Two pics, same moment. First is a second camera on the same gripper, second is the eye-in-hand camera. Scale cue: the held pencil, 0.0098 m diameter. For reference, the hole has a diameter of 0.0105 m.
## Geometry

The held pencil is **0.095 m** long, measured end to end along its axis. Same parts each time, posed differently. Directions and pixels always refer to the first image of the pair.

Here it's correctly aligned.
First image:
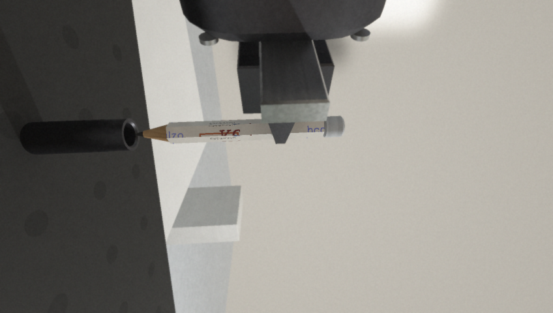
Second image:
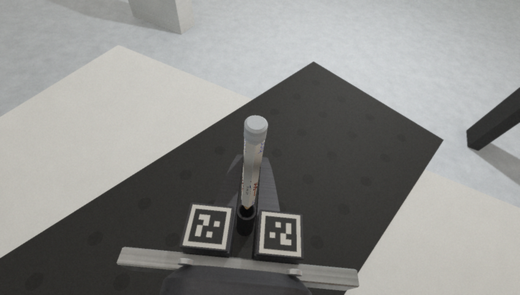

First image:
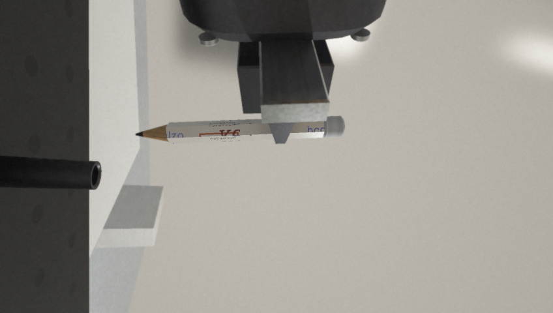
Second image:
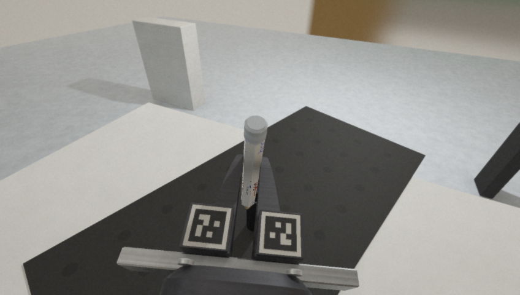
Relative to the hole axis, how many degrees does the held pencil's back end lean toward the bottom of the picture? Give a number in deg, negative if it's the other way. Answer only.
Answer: -6.2
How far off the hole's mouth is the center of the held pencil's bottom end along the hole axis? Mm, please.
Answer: 21 mm
